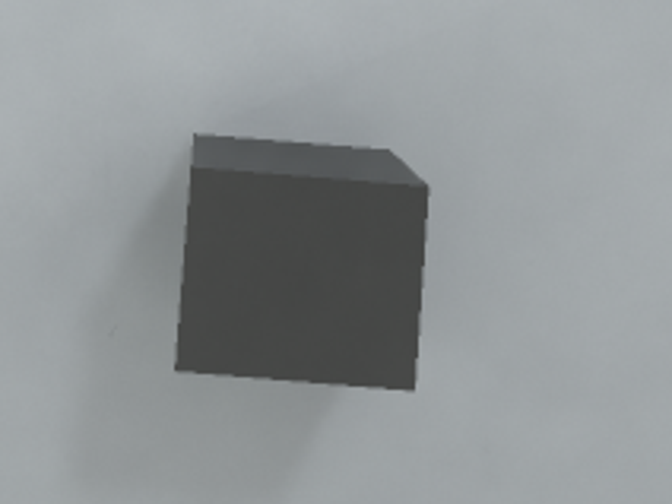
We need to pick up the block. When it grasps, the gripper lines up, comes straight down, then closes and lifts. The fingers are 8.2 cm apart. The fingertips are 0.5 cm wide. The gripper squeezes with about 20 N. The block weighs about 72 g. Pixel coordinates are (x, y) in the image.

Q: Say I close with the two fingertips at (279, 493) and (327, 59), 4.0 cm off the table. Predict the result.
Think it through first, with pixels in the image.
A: Way in: clear.
The fingers overlap it by 1.0 cm from their tips.
Width at the pads: 3.6 cm
Once gripped, the pads press on it head-on.
Weight: about 72 g
Center of mass: (293, 249), 0.1 cm horizontally from the middle of where it's gripped
The pads can hold that.
Answer: It's held firmly, and lifts cleanly.
